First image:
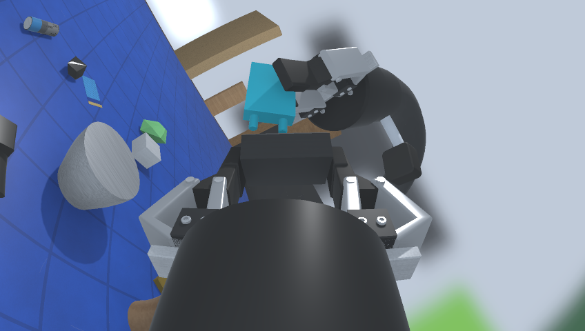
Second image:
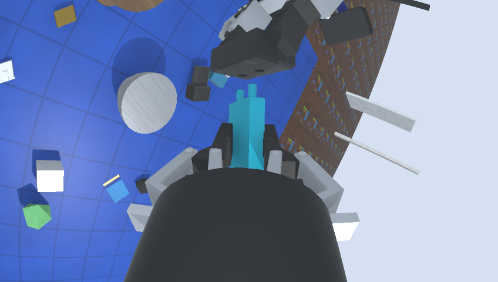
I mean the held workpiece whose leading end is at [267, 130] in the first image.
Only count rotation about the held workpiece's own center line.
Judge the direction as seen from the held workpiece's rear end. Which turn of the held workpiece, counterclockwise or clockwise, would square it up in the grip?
counterclockwise
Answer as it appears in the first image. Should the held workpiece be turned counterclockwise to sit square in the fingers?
no
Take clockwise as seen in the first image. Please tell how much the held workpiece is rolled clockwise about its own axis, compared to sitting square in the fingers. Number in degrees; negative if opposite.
-29
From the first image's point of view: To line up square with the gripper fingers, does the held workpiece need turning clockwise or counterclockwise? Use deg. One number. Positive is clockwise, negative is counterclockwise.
+29
